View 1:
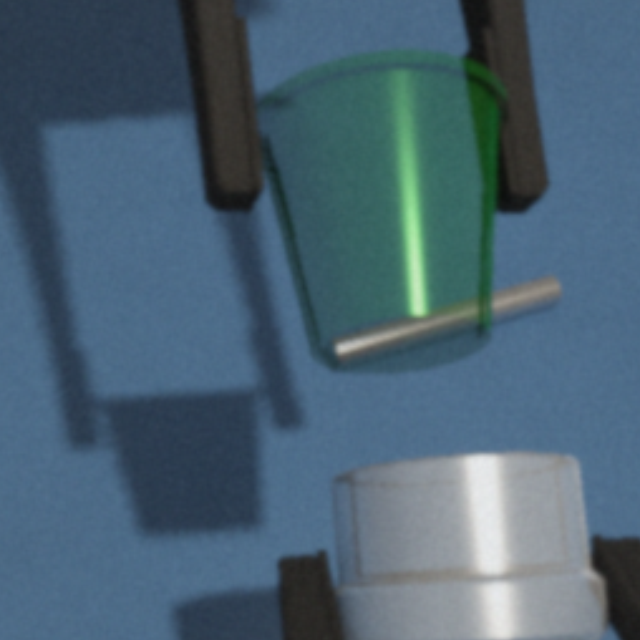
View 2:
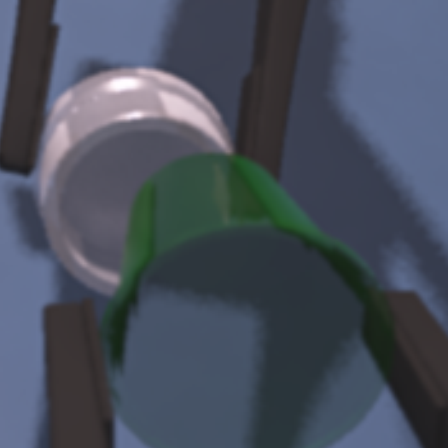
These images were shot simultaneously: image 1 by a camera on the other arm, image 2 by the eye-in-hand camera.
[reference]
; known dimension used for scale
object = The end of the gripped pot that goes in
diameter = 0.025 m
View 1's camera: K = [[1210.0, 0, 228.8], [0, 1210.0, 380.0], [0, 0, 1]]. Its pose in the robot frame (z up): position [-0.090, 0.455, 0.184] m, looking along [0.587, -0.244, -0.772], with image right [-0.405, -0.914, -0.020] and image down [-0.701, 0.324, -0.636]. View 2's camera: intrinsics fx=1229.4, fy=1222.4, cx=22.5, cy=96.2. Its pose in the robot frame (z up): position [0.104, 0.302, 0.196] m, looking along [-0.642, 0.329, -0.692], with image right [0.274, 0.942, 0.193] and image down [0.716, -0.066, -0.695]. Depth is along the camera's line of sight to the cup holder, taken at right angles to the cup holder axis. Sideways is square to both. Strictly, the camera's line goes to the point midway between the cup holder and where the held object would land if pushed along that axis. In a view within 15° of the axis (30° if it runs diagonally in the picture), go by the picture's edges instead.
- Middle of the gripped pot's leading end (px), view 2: (207, 224)
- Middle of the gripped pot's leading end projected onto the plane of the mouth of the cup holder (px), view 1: (411, 467)
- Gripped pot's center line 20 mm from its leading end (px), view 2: (228, 292)
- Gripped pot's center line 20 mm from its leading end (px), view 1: (386, 216)
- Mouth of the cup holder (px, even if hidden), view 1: (452, 470)

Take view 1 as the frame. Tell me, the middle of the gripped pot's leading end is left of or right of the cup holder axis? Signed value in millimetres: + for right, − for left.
-6
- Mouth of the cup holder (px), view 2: (144, 209)

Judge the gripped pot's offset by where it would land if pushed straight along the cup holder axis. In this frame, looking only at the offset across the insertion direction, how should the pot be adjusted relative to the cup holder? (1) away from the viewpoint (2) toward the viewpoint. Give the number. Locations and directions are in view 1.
1

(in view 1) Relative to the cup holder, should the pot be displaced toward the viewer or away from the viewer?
Away from the viewer

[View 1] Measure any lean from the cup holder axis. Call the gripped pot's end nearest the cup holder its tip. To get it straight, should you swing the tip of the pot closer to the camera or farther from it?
farther
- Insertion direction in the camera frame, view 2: [-0.02, -0.29, 0.96]
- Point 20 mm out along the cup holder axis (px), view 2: (158, 258)
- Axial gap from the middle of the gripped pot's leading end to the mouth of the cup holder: 17 mm
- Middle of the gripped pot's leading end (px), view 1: (400, 346)
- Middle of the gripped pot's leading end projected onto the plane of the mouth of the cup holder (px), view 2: (191, 185)
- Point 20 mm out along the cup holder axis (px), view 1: (439, 333)

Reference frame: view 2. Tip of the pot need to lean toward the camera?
No

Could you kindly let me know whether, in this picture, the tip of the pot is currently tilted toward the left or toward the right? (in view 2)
The tip is tilted toward the right.

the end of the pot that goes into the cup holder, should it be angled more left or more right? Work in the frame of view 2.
left
